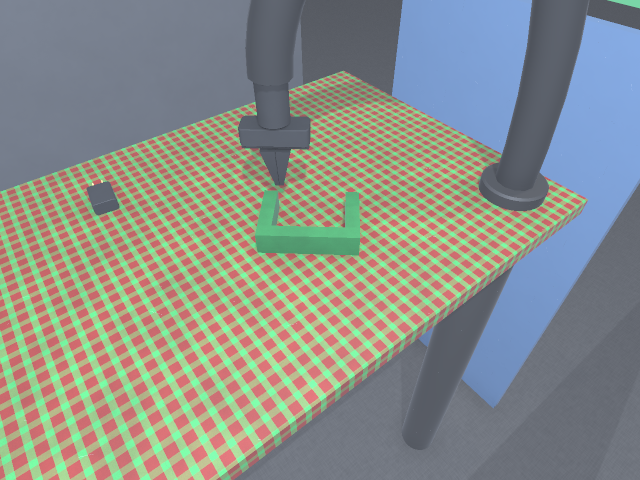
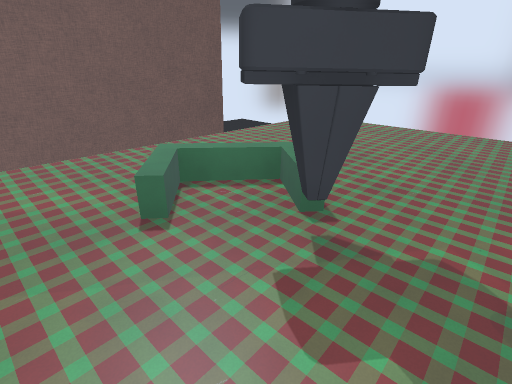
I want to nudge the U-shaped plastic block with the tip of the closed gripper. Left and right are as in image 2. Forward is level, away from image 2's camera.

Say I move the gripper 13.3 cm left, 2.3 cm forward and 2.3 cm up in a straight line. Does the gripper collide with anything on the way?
No
